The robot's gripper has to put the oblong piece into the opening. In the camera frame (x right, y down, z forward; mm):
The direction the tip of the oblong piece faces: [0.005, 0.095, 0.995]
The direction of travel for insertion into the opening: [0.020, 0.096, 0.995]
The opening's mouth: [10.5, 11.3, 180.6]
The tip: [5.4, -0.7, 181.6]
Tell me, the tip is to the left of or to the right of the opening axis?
left

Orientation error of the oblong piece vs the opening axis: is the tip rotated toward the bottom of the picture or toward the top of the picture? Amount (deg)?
0 deg

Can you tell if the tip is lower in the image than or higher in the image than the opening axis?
higher

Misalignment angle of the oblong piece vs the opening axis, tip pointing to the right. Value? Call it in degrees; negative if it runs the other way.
-1
